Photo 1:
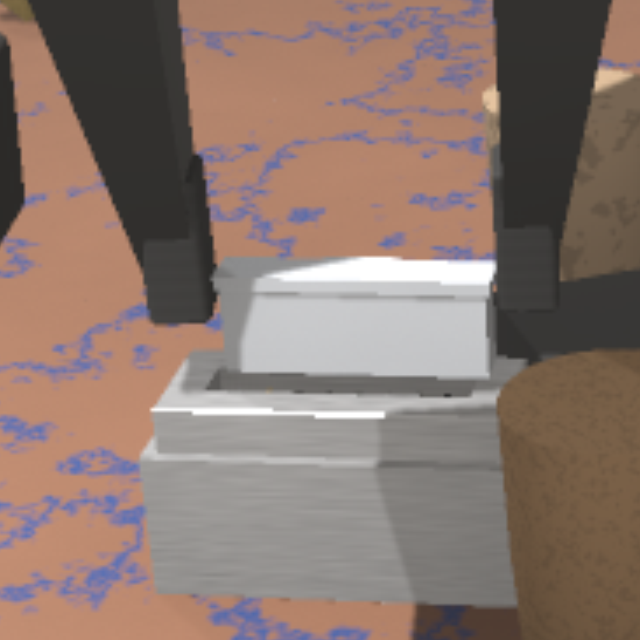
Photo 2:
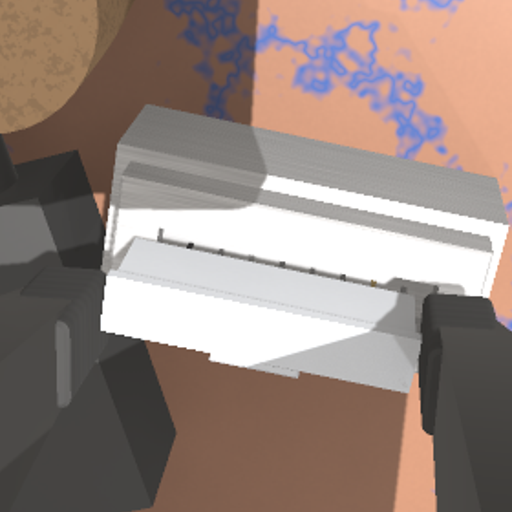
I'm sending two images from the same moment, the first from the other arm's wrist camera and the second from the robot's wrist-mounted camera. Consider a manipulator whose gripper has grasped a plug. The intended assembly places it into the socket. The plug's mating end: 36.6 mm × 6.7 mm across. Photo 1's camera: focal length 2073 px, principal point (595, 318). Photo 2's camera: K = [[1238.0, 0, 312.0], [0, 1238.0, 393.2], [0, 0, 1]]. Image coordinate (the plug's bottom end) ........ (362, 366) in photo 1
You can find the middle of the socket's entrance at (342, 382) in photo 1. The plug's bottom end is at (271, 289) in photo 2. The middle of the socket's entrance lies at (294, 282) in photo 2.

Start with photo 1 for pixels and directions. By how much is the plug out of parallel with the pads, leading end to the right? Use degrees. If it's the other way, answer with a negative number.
0
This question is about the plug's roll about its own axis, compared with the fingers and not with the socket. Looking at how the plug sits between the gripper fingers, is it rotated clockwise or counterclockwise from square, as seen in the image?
Clockwise
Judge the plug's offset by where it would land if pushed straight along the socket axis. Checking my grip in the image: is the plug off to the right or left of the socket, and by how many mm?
Right, 2.9 mm
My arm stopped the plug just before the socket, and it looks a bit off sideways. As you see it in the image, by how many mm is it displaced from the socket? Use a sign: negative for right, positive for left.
-2.9 mm
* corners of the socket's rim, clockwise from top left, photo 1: (218, 367), (479, 374), (470, 397), (204, 390)
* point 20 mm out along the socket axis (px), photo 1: (331, 248)
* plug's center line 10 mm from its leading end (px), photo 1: (357, 299)
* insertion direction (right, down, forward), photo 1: [0.02, 0.91, 0.41]
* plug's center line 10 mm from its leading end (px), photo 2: (263, 320)
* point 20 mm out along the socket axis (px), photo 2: (282, 346)
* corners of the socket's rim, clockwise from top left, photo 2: (158, 227), (439, 286), (426, 336), (151, 279)
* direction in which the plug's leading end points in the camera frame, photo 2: [0.06, -0.45, 0.89]
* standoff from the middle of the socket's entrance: 2.2 mm
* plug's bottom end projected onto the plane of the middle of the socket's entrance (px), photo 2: (272, 283)
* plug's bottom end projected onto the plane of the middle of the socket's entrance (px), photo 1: (363, 380)
